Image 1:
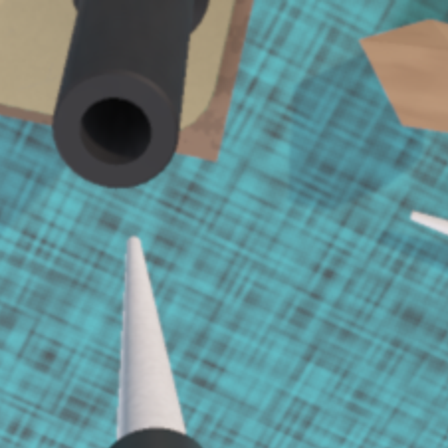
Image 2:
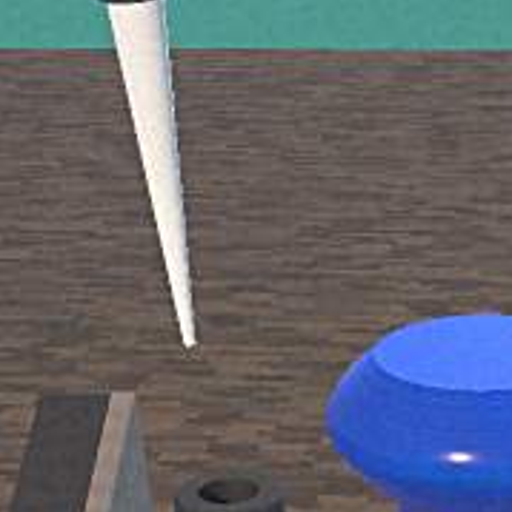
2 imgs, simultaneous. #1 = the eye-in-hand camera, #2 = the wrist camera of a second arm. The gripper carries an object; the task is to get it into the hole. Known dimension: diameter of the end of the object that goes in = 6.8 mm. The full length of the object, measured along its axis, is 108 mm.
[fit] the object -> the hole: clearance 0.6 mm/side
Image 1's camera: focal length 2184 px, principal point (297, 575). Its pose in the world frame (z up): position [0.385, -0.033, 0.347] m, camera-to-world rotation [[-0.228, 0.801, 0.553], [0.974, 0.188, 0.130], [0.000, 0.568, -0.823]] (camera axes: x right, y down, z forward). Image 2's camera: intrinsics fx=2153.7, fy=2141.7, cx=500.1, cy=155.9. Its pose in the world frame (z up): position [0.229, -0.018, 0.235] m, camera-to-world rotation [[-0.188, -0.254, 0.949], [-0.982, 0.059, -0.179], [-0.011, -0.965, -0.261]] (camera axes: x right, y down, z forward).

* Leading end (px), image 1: (133, 243)
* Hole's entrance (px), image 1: (115, 131)
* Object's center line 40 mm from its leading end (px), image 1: (151, 441)
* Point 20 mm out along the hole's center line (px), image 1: (102, 210)
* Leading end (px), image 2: (189, 343)
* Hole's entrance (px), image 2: (229, 491)
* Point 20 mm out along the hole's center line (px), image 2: (222, 342)
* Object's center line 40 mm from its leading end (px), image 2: (141, 36)
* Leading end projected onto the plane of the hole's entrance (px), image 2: (197, 483)
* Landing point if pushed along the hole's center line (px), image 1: (144, 166)

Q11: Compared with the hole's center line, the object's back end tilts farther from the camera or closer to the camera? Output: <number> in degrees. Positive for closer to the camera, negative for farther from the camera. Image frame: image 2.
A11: +2

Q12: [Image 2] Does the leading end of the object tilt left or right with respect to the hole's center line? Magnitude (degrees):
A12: Right, 6 degrees

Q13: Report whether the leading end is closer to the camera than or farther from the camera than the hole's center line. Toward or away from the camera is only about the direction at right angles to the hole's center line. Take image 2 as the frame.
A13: Farther

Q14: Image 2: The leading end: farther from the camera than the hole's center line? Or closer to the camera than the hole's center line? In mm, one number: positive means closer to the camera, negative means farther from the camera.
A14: -3

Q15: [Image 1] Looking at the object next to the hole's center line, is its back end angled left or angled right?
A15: Right

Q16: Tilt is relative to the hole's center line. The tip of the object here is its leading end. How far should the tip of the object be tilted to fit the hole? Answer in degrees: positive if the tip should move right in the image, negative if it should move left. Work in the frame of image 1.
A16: +6°

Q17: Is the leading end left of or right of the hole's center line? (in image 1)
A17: Right

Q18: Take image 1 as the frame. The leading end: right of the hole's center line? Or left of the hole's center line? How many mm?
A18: Right, 4 mm

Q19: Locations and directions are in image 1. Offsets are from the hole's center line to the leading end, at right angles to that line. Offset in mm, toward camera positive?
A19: -3 mm

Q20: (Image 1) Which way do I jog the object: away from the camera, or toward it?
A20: toward
